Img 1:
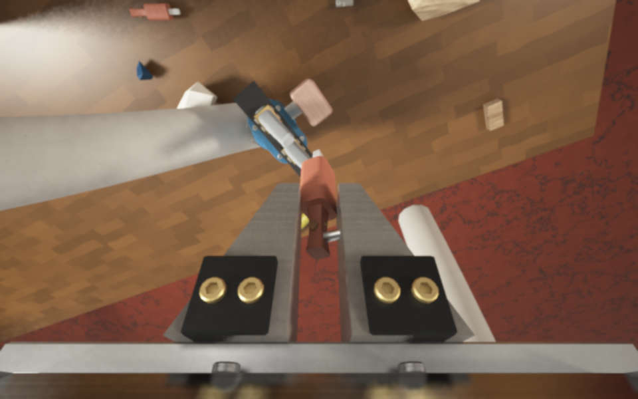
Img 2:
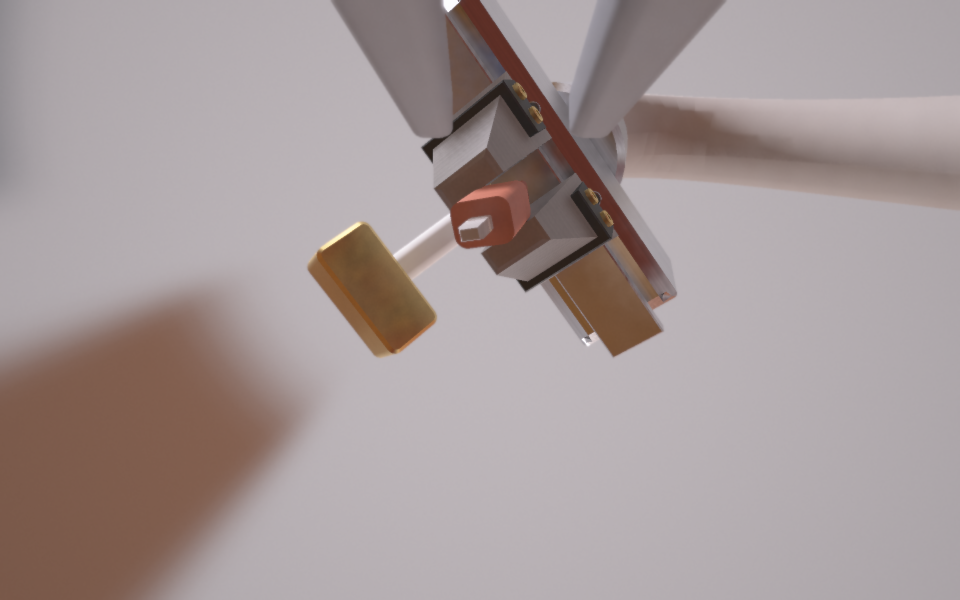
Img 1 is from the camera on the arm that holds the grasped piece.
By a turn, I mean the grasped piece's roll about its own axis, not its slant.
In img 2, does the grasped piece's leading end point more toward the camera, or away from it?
toward
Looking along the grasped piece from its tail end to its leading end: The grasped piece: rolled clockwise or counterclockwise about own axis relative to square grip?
counterclockwise
